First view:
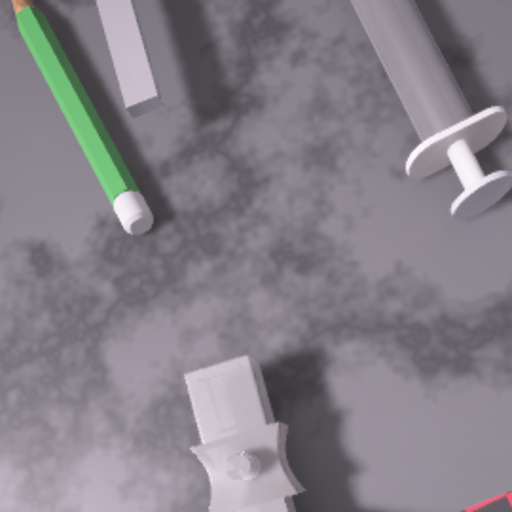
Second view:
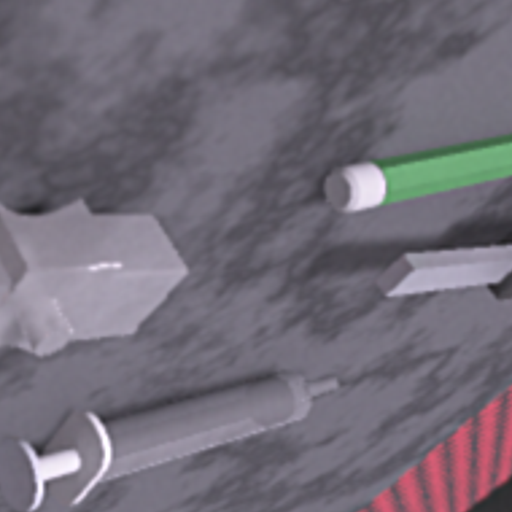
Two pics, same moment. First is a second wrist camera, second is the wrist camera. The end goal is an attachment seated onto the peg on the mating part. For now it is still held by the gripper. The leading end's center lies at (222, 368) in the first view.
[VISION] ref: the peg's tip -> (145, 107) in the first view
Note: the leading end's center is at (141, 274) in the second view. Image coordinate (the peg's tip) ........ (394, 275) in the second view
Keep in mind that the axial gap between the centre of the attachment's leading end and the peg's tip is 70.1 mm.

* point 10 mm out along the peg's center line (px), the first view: (154, 142)
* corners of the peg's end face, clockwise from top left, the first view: (125, 107), (157, 95), (163, 106), (132, 118)
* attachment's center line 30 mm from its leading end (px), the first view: (253, 484)
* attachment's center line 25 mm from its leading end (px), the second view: (23, 281)
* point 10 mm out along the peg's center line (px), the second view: (367, 278)
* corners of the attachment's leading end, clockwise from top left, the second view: (152, 211), (190, 270), (130, 336), (96, 278)
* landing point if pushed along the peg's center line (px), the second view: (380, 255)
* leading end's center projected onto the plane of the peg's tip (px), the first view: (152, 120)
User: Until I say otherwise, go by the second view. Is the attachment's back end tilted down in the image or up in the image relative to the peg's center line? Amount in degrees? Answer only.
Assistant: up, 1 degree
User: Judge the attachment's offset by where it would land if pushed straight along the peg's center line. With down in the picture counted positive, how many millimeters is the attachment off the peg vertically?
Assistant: -4.3 mm
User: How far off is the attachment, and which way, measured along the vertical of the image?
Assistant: 4.3 mm toward the top
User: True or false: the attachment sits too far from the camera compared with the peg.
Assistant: True
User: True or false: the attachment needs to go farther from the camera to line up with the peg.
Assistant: False
